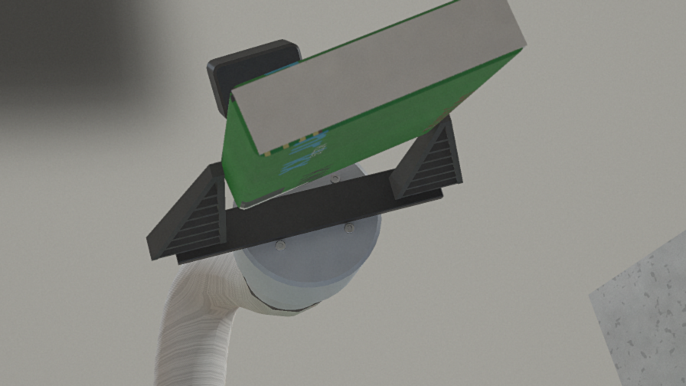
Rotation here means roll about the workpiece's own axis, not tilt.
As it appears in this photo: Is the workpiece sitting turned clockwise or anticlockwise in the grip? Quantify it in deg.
Anticlockwise, 9°

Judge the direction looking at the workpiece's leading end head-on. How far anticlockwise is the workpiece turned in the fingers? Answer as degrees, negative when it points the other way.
9

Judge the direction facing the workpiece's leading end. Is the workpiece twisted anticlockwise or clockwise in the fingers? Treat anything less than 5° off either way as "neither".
Anticlockwise

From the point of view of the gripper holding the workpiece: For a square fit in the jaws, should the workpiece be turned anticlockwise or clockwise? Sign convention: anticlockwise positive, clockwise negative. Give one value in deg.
9
